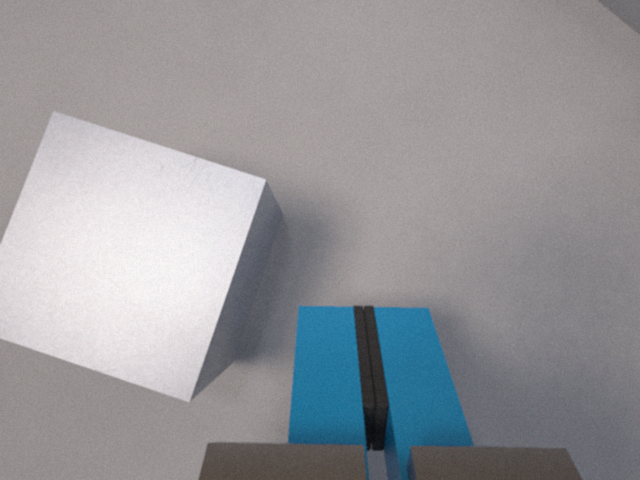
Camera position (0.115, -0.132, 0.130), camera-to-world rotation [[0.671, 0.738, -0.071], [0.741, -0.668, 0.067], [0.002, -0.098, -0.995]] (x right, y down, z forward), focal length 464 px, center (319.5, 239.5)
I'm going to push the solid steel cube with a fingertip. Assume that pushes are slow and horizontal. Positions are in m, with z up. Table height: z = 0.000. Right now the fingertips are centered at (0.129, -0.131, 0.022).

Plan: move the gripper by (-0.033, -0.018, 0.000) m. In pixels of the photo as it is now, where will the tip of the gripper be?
(210, 273)

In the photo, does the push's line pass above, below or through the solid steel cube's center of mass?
Through it

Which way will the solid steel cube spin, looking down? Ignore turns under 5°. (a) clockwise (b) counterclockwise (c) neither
c

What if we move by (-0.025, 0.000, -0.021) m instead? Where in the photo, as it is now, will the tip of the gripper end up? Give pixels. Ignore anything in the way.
(294, 252)

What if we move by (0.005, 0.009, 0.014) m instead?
(420, 320)
